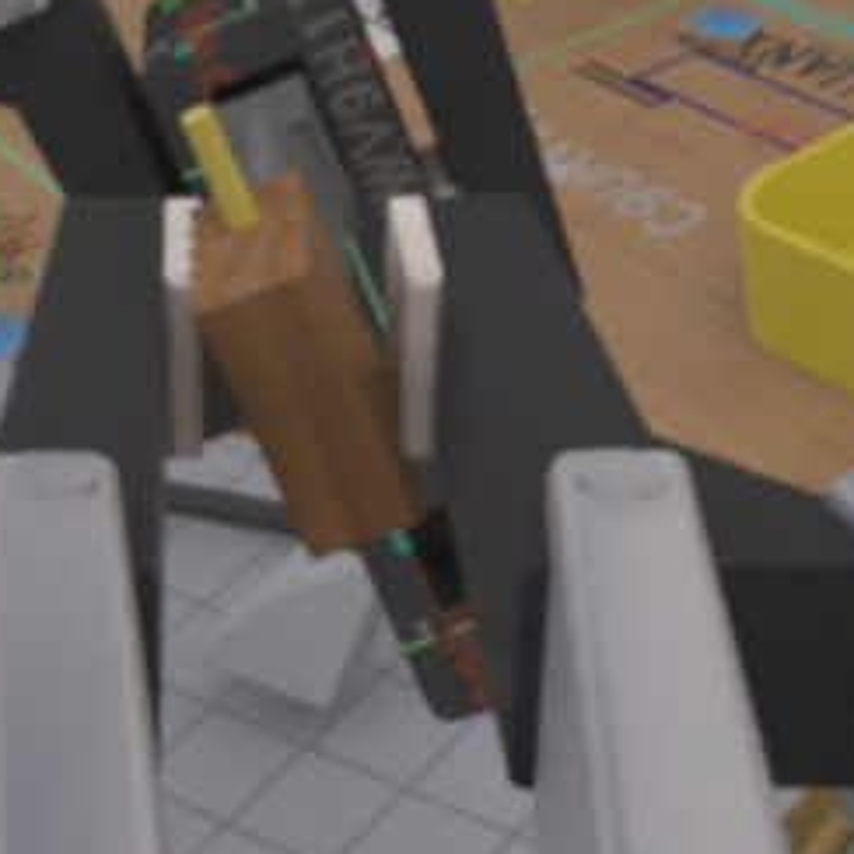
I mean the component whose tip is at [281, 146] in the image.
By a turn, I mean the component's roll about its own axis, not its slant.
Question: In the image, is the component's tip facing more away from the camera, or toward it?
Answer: Away

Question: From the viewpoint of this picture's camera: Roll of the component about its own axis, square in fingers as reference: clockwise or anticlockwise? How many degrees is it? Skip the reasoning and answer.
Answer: Anticlockwise, 23°

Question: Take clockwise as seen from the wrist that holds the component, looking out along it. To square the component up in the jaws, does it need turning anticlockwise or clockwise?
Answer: Clockwise
